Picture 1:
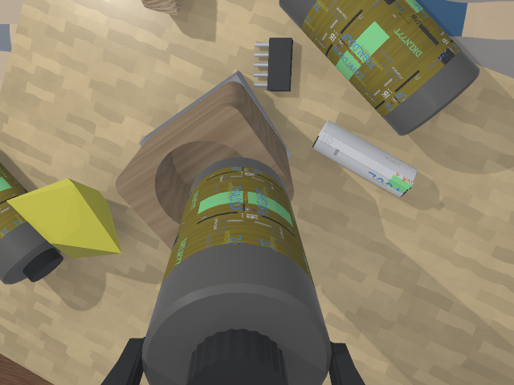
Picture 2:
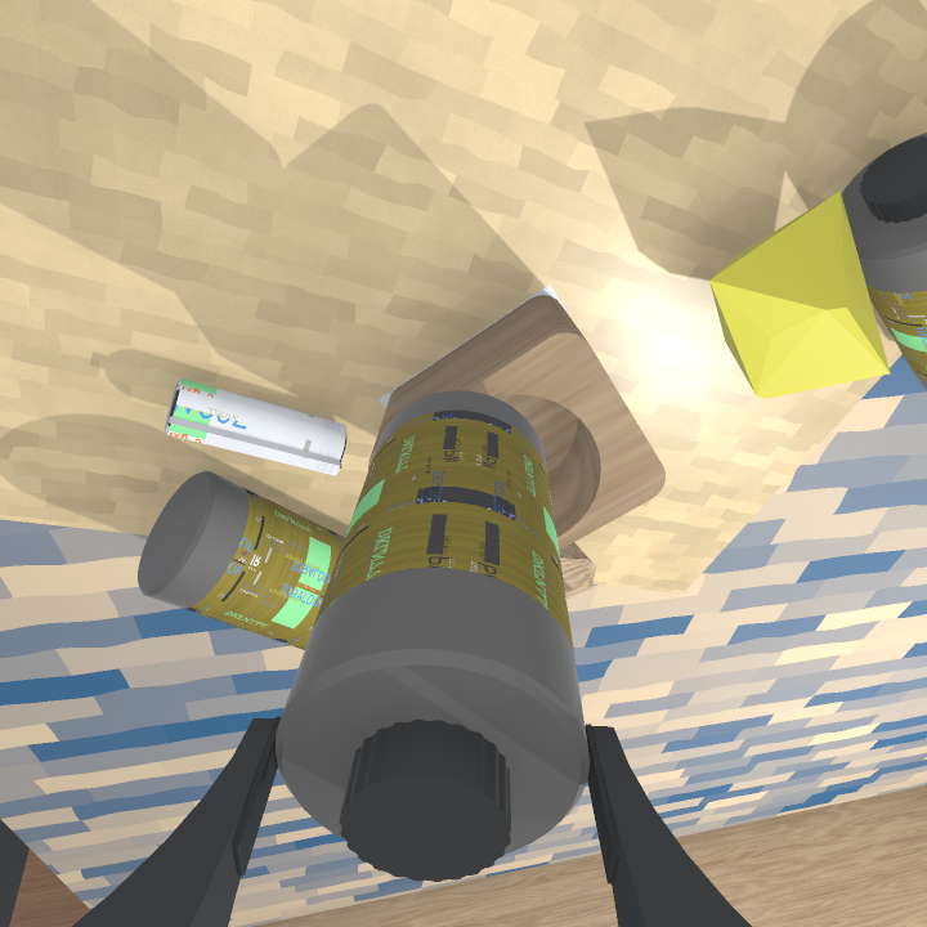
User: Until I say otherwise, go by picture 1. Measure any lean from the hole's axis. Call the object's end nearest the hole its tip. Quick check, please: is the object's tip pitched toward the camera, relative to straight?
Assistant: No
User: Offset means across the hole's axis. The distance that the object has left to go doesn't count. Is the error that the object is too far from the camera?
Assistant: Yes
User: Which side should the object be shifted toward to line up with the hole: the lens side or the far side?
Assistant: the lens side
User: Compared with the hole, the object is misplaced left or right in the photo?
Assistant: Right
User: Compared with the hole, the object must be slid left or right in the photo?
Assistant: Left
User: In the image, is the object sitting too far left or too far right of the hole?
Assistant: Right
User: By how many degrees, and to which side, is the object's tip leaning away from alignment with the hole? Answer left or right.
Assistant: 2 degrees, left
